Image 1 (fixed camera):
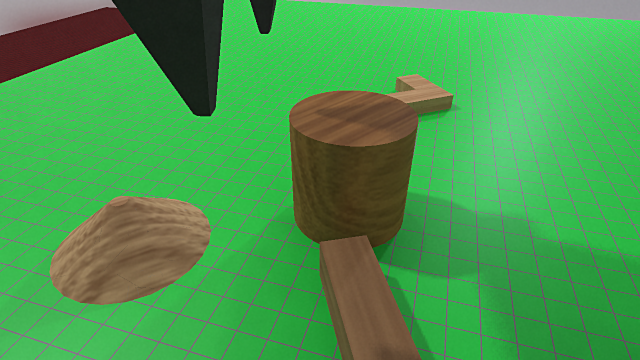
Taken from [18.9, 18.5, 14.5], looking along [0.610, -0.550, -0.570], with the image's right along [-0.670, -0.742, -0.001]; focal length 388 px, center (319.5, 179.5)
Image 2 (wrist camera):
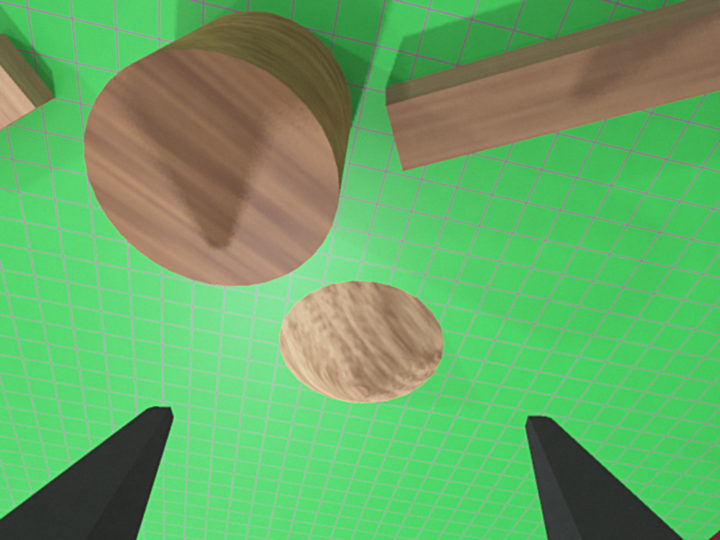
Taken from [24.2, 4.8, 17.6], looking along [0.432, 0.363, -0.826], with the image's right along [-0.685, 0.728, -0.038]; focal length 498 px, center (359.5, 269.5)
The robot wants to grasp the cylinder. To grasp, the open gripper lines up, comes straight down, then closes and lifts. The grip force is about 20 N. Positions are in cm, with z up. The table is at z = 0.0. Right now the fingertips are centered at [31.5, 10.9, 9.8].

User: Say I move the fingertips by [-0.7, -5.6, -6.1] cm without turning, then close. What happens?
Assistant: It's held firmly, and lifts cleanly.

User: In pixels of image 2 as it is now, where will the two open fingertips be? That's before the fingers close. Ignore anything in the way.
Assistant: [91, 145] and [377, 147]

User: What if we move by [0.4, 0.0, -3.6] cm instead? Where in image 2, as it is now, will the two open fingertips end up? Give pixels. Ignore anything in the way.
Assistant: [208, 321] and [487, 326]

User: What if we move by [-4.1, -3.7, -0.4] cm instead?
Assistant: [125, 195] and [588, 199]
